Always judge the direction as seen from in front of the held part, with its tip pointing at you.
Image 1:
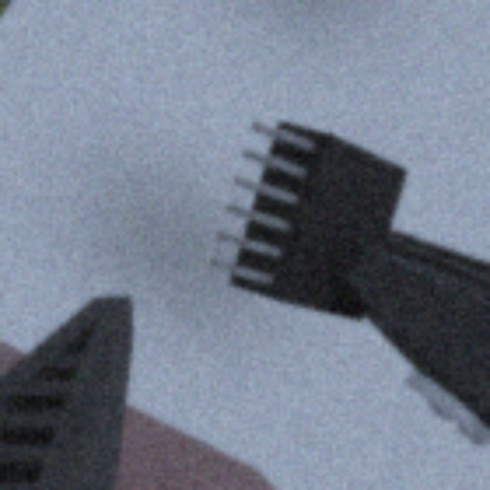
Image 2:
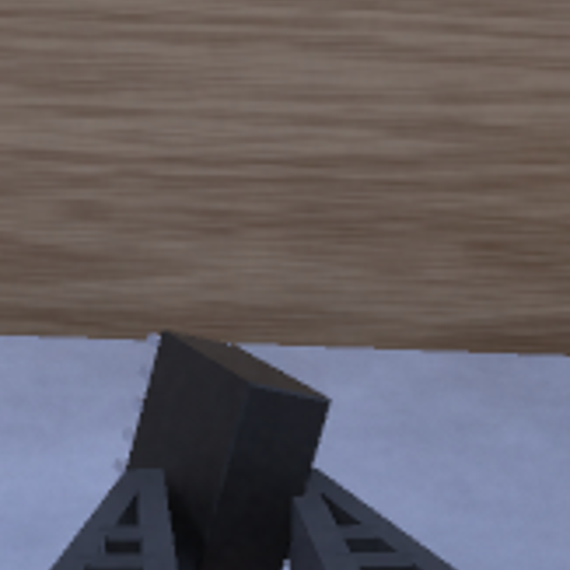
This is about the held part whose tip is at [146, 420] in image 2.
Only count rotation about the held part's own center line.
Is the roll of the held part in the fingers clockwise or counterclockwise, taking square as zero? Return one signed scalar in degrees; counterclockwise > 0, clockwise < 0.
16
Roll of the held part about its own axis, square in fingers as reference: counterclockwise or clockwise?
Counterclockwise
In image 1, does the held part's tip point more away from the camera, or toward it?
Toward
